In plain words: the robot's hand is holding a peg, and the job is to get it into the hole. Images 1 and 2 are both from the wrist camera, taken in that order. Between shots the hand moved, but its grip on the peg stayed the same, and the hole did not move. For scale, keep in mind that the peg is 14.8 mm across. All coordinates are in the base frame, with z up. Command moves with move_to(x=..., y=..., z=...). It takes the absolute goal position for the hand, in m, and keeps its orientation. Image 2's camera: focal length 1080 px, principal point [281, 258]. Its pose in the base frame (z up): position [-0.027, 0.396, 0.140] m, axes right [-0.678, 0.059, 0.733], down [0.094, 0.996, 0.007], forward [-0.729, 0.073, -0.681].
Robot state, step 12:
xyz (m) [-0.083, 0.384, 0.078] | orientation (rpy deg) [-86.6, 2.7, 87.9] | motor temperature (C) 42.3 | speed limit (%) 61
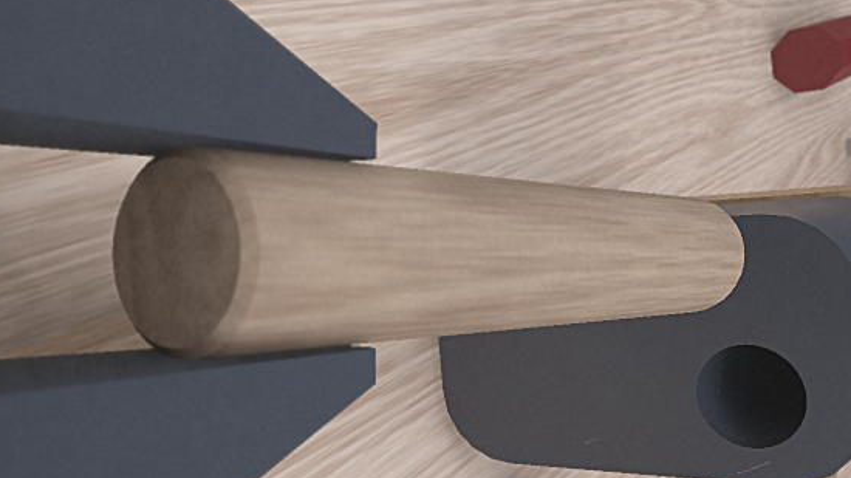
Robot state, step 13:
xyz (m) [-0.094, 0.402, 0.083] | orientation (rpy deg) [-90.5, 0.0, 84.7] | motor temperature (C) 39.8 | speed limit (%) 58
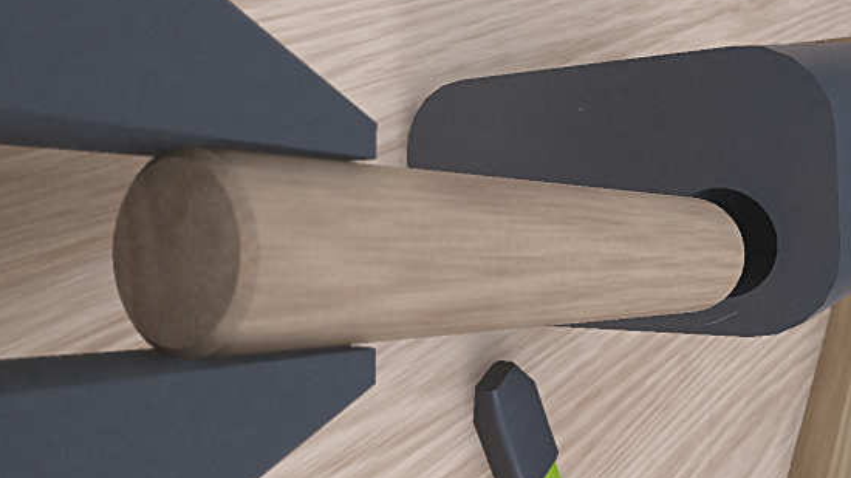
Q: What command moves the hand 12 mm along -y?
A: move_to(x=-0.094, y=0.390, z=0.083)

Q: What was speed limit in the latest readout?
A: 58%

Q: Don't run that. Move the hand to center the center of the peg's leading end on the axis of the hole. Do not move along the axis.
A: move_to(x=-0.094, y=0.402, z=0.083)

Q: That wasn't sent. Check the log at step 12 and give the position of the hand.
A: [-0.083, 0.384, 0.078]
